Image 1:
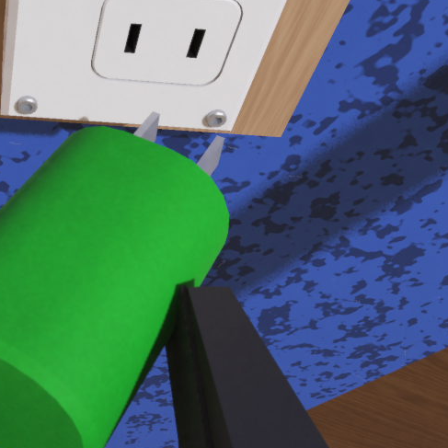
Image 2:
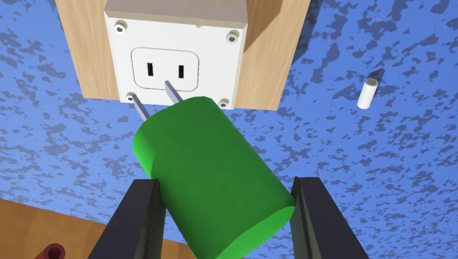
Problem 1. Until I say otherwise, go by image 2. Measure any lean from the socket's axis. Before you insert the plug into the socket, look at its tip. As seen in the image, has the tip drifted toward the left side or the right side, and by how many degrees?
The left side, 33 degrees
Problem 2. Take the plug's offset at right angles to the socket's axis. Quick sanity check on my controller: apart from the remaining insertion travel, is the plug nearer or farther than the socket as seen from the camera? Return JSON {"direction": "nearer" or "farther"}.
{"direction": "nearer"}
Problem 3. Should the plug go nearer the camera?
No
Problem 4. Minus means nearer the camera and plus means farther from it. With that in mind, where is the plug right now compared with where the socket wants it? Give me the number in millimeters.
-5.5 mm
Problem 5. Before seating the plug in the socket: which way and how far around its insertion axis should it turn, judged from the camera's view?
clockwise 6°
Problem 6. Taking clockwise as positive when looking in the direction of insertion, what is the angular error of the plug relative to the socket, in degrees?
-6°
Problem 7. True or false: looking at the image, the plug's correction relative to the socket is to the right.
True
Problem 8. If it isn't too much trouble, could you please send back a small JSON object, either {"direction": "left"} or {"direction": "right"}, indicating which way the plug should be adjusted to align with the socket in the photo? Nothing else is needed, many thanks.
{"direction": "right"}
